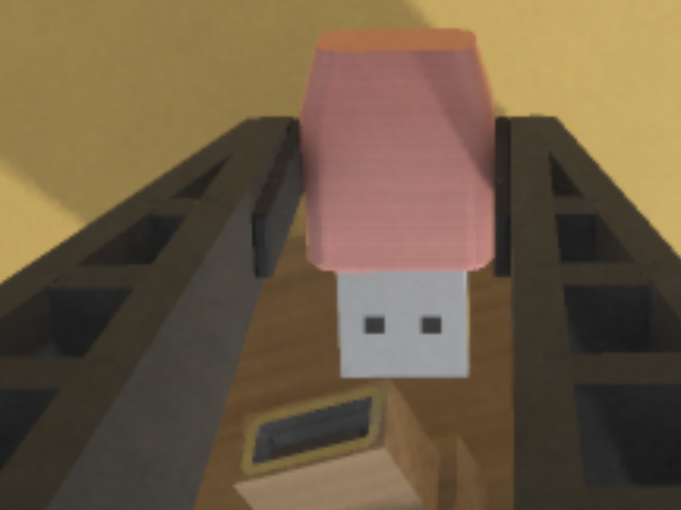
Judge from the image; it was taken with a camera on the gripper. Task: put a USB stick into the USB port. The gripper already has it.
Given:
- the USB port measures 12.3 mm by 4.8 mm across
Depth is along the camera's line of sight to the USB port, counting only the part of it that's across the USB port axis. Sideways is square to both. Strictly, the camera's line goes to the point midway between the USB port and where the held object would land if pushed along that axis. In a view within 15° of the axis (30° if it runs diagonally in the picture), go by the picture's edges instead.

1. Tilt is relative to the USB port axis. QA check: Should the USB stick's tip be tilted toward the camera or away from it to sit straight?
The tip should be tilted 8° away from the camera.
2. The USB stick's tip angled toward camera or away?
toward
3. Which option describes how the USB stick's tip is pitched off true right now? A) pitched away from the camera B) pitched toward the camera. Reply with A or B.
B
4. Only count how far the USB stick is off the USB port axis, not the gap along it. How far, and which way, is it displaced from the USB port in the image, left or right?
11 mm right
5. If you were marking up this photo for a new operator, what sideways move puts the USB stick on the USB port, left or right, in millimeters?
Left, 11 mm
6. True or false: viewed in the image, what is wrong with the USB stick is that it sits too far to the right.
True
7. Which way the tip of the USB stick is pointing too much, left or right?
It points too much to the left.
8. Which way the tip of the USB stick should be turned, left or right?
It should be turned to the right.
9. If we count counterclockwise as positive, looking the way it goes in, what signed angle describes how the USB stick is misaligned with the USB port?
3°
